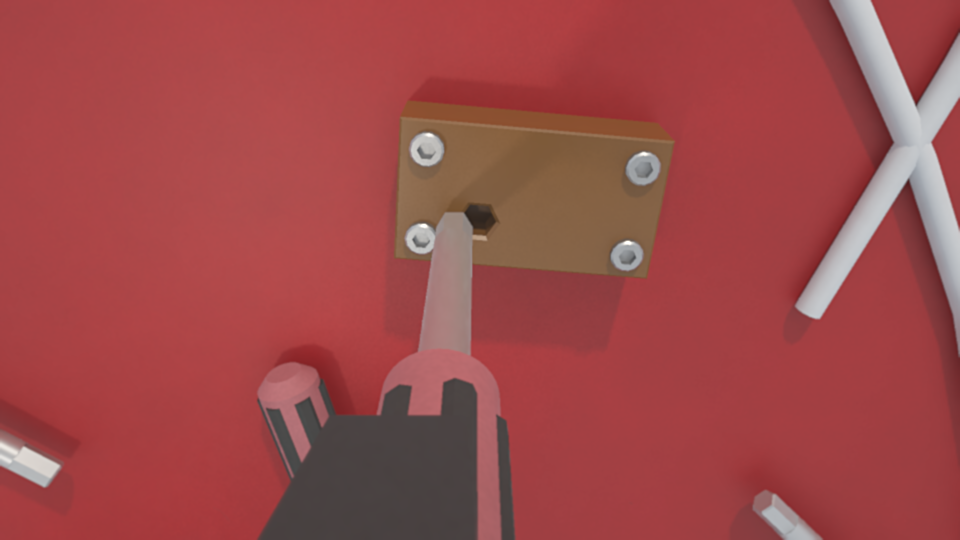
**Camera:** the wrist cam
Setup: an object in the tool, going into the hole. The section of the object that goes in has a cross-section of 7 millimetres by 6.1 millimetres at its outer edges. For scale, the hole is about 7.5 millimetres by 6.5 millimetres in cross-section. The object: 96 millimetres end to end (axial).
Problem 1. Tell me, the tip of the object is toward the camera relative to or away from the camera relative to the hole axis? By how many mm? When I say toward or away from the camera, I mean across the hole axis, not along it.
Toward, 0.2 mm
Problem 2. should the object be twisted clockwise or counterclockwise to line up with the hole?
clockwise
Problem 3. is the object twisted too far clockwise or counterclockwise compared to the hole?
counterclockwise
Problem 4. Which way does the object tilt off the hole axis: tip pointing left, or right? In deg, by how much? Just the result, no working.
0 deg
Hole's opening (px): (477, 221)
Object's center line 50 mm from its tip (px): (443, 361)
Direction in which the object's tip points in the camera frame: [-0.01, -0.41, 0.91]
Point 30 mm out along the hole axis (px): (476, 287)
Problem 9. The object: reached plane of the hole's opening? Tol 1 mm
No
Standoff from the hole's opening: 3.8 mm
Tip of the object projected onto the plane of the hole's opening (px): (455, 219)
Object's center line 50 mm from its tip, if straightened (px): (440, 363)
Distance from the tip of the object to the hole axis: 4.6 mm
